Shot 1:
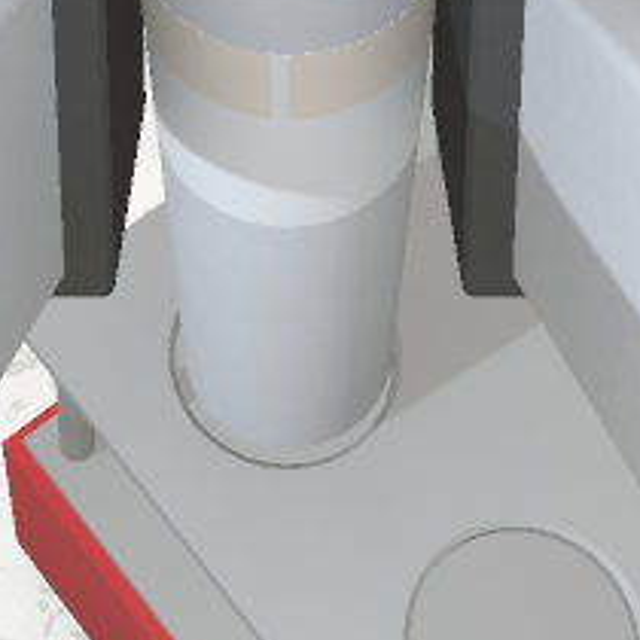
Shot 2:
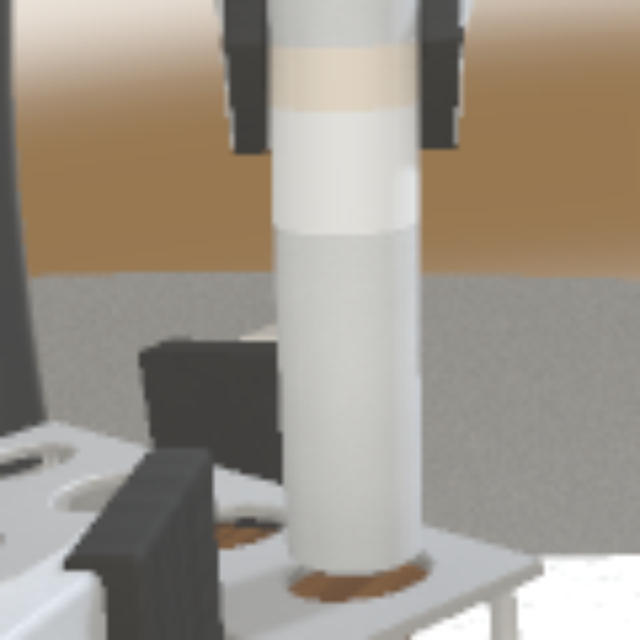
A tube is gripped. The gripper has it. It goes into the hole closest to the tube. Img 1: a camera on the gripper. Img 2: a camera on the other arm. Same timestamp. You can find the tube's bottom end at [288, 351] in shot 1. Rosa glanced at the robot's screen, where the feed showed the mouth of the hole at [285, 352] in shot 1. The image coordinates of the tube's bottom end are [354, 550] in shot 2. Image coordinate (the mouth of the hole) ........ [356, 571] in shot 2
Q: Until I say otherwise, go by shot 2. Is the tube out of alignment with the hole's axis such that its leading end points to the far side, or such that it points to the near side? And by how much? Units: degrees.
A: far side, 3.5 degrees
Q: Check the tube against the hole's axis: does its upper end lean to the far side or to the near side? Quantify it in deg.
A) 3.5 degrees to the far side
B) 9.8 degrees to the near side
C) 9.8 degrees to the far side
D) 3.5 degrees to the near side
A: D
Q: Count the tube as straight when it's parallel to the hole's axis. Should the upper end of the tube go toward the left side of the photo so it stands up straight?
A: Yes
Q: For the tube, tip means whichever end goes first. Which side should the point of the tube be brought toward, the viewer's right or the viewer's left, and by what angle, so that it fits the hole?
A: The viewer's right, 4.8°
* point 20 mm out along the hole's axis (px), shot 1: [301, 295]
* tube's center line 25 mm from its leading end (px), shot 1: [288, 264]
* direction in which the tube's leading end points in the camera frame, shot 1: [0.00, 0.52, 0.85]
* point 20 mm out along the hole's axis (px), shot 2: [344, 465]
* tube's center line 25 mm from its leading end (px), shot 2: [350, 419]
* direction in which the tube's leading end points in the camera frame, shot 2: [-0.01, 0.90, 0.43]
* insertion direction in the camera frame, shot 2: [0.08, 0.92, 0.39]
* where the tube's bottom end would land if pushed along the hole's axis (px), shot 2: [356, 569]
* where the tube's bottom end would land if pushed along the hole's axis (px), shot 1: [285, 360]
